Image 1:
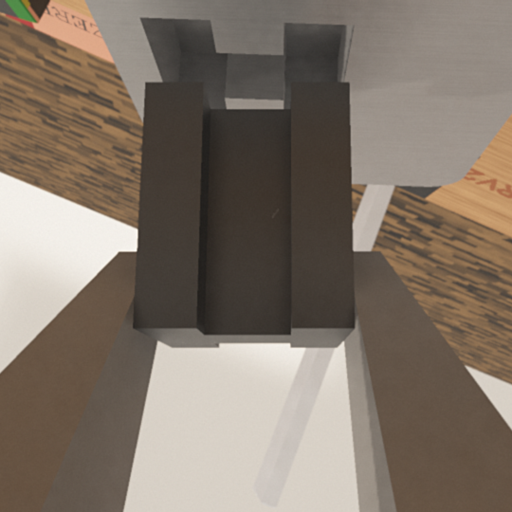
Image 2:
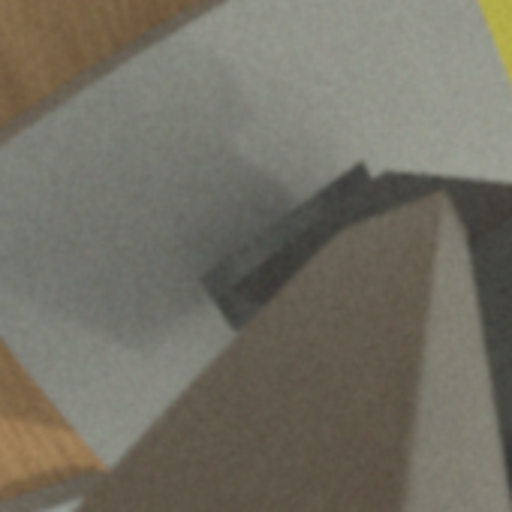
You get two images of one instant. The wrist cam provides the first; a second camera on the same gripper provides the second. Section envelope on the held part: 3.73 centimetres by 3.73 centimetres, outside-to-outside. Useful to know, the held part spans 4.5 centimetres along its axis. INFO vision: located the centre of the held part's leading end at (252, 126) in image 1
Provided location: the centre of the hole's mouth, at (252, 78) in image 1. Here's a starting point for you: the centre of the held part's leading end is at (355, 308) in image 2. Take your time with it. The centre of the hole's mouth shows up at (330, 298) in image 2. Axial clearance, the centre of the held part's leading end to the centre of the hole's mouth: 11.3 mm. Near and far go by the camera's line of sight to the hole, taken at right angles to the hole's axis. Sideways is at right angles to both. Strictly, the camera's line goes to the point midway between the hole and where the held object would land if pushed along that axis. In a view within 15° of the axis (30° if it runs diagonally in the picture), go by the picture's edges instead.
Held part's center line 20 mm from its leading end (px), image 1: (251, 217)
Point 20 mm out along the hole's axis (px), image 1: (247, 164)
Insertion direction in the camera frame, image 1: [0.04, -0.97, 0.22]
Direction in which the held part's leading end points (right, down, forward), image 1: [0.00, -0.98, 0.21]
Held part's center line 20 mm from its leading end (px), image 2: (413, 330)
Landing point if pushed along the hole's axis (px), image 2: (328, 295)
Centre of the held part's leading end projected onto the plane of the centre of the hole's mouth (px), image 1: (255, 78)
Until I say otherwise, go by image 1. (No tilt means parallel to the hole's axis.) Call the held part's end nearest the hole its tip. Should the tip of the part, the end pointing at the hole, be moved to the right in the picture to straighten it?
Yes
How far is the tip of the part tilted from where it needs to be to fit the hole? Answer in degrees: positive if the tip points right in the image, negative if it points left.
-2.3°
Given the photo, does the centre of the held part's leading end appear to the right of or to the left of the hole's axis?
Right
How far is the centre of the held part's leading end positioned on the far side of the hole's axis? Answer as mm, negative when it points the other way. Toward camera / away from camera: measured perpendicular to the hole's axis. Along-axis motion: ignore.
-0.1
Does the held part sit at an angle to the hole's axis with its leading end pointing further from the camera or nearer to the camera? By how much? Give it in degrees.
Nearer, 0.9°
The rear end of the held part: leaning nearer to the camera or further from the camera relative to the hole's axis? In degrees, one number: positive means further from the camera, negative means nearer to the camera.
+0.9
